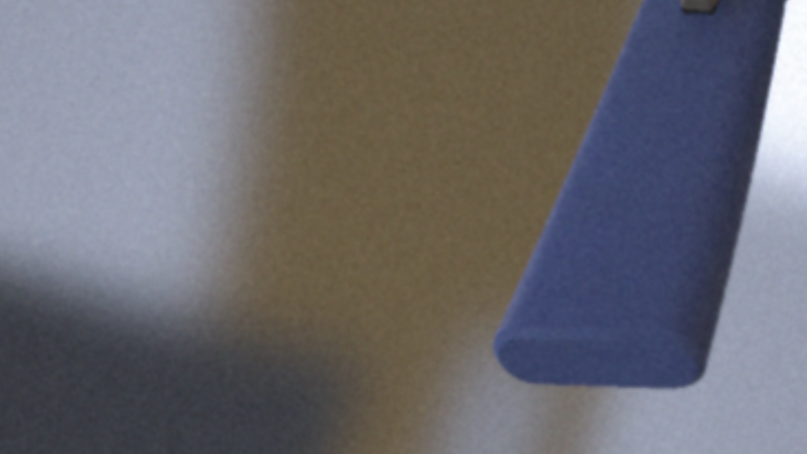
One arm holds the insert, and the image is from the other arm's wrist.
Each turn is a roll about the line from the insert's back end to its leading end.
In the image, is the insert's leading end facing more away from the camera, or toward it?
toward
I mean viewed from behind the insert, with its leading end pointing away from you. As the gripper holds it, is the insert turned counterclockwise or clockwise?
clockwise
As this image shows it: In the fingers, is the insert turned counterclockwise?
yes
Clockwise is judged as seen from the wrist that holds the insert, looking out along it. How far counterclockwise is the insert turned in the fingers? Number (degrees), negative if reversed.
-5.7
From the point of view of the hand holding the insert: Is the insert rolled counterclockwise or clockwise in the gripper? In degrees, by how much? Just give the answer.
clockwise, 5.7°
